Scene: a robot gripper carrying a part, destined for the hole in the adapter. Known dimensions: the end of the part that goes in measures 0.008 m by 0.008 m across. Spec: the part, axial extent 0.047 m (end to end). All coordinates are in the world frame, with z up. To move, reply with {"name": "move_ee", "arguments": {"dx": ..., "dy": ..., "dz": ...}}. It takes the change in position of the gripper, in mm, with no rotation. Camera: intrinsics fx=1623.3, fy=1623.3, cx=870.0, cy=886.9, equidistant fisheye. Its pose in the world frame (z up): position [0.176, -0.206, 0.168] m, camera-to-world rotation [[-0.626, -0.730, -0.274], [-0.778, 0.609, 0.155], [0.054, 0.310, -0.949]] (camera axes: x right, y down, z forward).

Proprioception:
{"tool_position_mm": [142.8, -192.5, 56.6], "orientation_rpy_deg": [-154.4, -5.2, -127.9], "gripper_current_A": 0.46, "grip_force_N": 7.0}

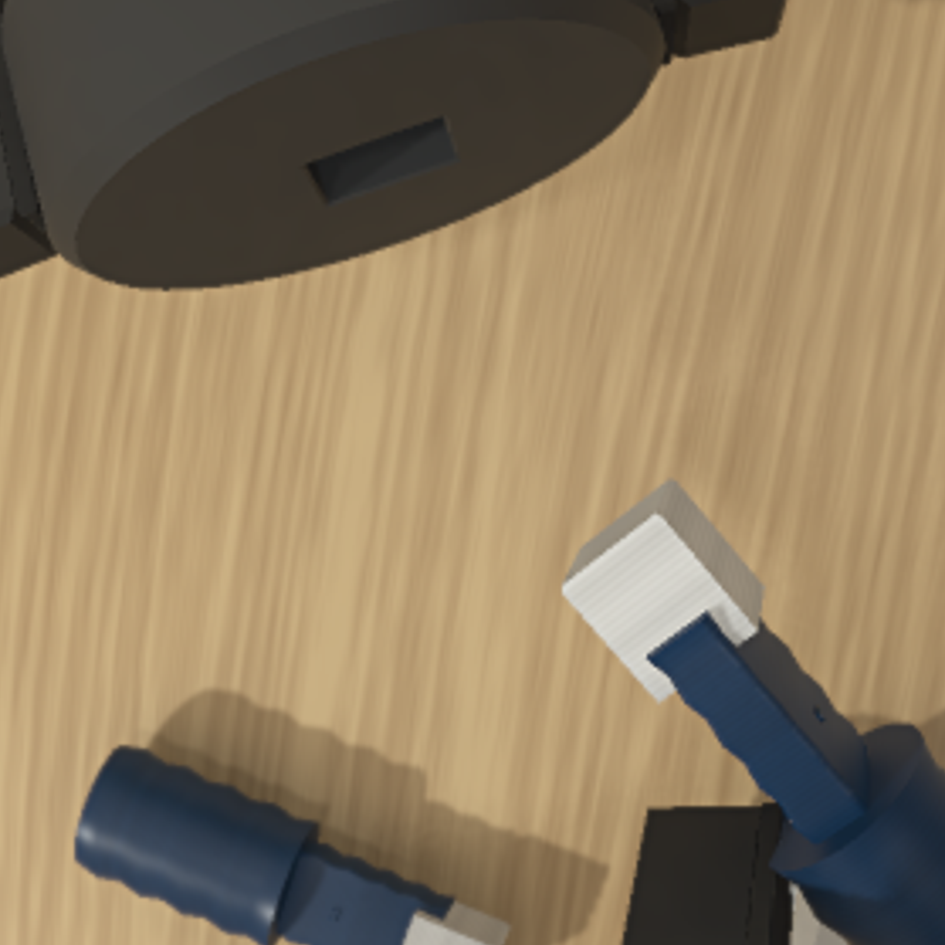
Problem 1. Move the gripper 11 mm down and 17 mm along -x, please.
{"name": "move_ee", "arguments": {"dx": -17.0, "dy": 0.0, "dz": -11.0}}
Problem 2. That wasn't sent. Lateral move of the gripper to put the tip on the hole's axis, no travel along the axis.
{"name": "move_ee", "arguments": {"dx": 2.6, "dy": 6.4, "dz": 0.8}}
